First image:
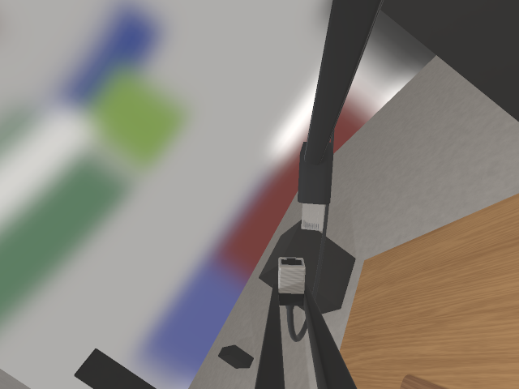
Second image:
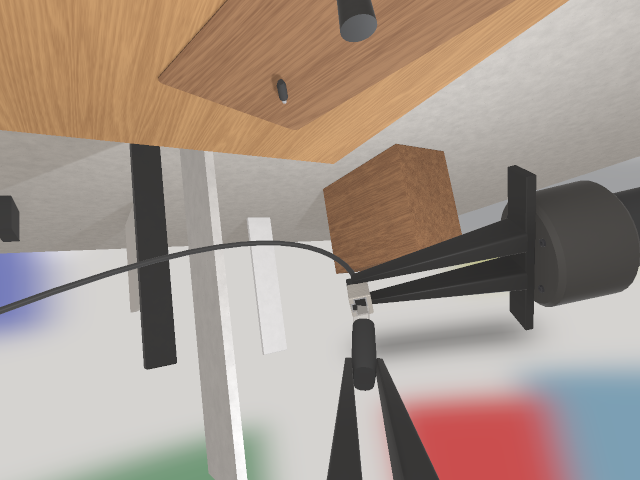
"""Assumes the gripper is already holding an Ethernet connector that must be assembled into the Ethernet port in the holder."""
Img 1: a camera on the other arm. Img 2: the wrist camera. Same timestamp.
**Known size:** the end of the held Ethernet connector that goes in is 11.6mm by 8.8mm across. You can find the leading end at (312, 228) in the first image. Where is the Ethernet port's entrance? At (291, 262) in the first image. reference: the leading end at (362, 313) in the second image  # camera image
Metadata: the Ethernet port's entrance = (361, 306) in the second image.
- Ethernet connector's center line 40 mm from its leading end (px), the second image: (363, 365)
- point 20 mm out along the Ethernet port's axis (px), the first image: (292, 229)
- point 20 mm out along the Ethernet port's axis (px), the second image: (365, 326)
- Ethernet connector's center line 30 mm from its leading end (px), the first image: (315, 175)
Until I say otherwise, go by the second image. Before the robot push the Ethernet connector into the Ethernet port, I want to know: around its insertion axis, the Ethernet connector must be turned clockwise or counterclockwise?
Counterclockwise
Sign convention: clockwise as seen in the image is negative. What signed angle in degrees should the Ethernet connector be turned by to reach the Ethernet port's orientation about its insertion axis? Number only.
13
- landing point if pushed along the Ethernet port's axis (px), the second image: (358, 292)
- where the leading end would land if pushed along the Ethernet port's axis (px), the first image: (310, 263)
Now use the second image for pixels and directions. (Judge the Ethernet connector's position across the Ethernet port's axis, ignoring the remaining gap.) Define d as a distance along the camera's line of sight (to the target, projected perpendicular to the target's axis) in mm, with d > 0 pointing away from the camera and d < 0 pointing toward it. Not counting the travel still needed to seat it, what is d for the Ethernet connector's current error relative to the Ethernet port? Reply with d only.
-10.8
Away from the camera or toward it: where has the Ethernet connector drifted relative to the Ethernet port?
Toward it
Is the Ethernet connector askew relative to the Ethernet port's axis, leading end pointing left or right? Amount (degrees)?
right, 6 degrees
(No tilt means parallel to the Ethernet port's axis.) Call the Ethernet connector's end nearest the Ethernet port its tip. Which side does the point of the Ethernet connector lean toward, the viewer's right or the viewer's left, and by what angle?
The viewer's right, 6°
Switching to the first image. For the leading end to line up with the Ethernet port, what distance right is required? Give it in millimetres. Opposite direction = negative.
-10.8
